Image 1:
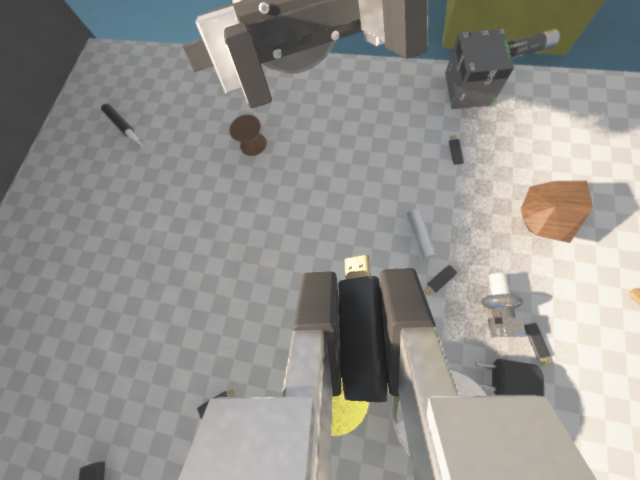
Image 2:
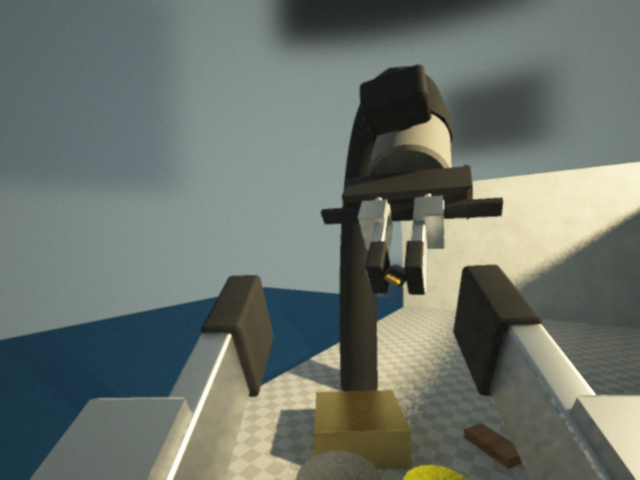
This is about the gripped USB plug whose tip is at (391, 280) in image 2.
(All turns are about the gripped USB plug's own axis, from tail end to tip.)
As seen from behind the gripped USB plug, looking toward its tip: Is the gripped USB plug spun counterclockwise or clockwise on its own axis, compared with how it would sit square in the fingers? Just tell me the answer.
Counterclockwise
